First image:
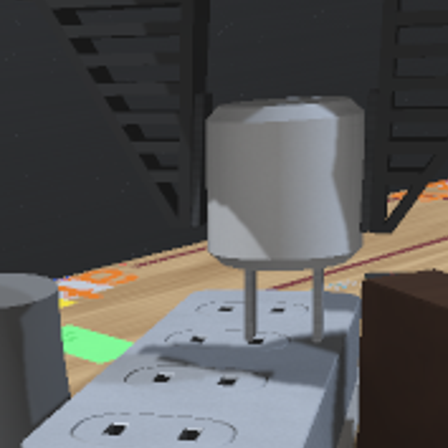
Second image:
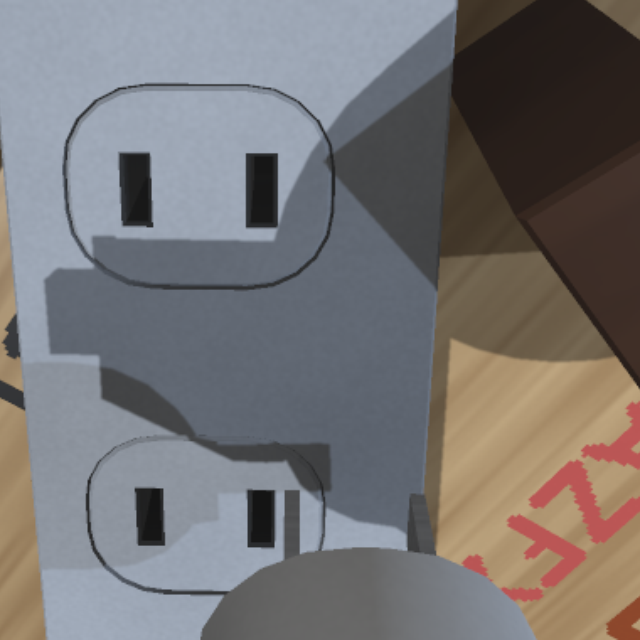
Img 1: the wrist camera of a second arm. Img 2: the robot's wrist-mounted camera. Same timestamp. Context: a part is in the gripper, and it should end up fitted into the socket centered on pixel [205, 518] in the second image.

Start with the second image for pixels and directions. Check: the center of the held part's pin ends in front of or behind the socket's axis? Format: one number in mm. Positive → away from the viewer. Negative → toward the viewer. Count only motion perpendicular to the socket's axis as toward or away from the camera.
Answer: -7.1

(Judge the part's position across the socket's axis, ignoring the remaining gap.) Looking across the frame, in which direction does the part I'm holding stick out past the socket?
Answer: To the right.

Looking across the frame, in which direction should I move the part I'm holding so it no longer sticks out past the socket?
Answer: To the left.

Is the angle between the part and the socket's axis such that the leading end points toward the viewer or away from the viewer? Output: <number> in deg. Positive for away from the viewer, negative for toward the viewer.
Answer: -2.6

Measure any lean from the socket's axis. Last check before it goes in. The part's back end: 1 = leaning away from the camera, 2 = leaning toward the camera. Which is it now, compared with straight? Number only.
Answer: 1

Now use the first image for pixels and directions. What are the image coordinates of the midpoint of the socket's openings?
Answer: [195, 379]

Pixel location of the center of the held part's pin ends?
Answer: [284, 338]

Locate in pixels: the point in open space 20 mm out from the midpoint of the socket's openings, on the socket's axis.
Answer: [195, 280]

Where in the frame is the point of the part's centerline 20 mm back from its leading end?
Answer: [283, 239]

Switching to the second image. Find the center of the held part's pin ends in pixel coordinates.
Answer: [353, 514]

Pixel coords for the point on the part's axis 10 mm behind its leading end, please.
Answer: [359, 592]

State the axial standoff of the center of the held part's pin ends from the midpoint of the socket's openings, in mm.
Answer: 7.4

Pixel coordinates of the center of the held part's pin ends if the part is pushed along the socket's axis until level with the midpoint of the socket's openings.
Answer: [347, 467]

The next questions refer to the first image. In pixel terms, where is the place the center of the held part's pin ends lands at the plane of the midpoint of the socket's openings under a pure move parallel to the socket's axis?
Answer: [283, 375]
